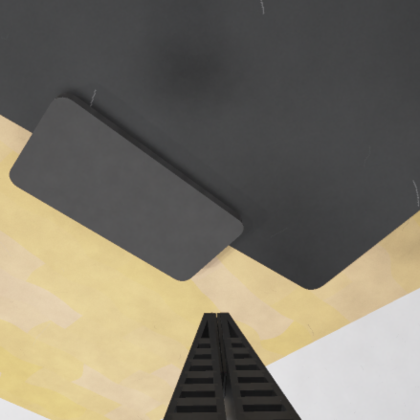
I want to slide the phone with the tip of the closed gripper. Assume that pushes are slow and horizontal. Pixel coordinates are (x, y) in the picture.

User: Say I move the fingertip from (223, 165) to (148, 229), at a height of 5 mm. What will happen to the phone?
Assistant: It slides, and turns clockwise by about 30° (seen from above).
